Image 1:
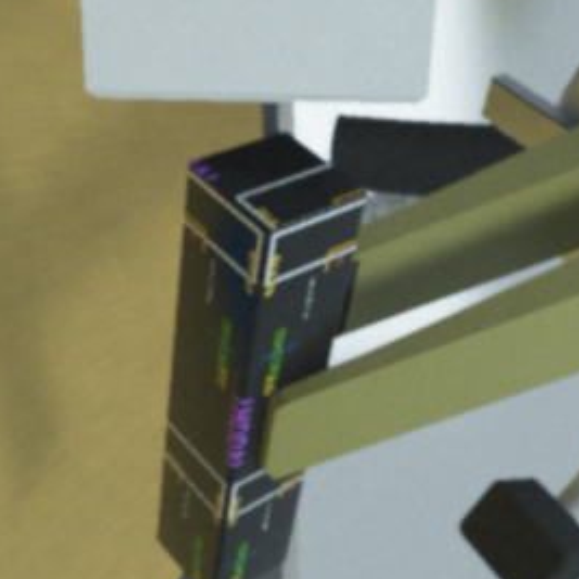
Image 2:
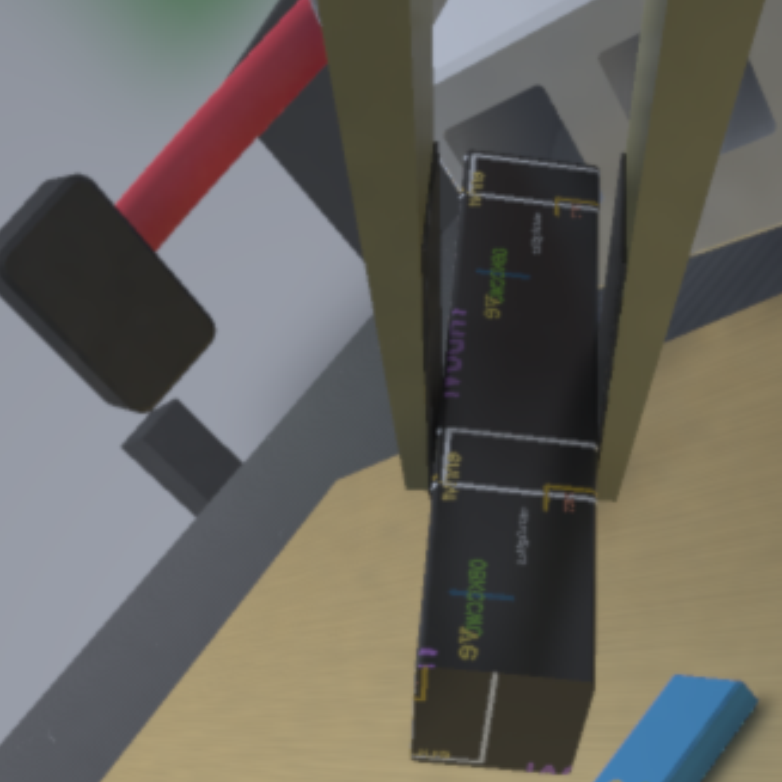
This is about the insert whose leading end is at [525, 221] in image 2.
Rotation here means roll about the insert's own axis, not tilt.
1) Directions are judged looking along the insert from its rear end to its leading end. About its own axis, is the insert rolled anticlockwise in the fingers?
no
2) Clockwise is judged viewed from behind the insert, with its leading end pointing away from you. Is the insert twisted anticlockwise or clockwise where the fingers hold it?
clockwise
